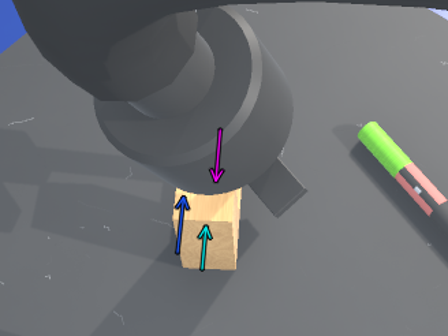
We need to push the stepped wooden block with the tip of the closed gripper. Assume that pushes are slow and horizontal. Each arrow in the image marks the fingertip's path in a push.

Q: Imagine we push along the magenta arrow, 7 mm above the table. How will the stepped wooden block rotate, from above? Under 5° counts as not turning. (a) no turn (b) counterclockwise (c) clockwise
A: a
